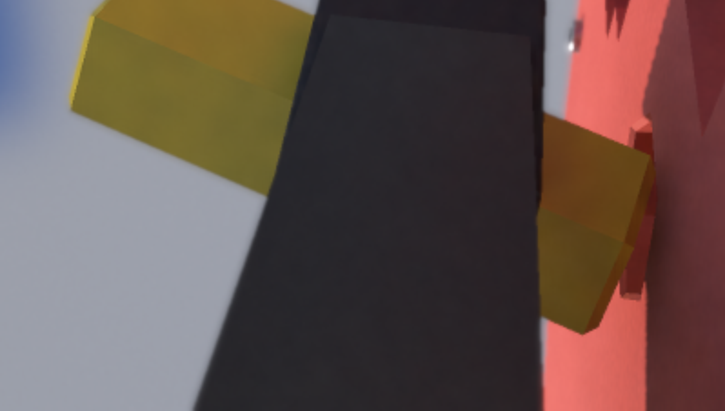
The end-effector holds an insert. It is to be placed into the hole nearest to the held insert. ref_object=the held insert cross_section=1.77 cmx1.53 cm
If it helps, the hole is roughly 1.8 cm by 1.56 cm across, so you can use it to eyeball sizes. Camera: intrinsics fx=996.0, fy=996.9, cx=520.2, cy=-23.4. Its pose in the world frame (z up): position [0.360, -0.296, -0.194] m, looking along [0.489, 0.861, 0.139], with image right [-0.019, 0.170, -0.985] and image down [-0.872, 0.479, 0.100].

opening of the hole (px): (635, 207)
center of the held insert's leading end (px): (622, 248)
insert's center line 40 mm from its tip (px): (204, 69)
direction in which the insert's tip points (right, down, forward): [0.92, 0.37, -0.09]
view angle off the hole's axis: 79°
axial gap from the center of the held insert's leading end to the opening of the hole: 2 mm
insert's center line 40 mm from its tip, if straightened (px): (149, 202)
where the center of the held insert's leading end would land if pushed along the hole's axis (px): (649, 251)
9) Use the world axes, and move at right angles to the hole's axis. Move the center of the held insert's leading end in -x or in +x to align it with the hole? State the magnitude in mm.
+x, 6 mm
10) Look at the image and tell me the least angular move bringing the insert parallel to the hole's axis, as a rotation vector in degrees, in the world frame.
[-1, -17, -5]
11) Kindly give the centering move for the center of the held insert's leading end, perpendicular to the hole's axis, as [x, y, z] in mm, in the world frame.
[5.8, 6.3, 1.3]
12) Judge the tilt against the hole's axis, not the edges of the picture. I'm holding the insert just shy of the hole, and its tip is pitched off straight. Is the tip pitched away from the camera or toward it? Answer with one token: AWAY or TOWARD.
TOWARD
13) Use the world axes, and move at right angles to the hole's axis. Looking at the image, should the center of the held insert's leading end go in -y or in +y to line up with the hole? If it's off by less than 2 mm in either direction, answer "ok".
+y
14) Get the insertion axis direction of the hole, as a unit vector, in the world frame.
[-0.09, 0.27, -0.96]
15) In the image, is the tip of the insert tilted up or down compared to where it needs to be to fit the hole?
down
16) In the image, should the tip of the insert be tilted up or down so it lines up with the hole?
up
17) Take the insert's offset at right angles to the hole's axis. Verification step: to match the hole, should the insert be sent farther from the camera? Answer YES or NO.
YES
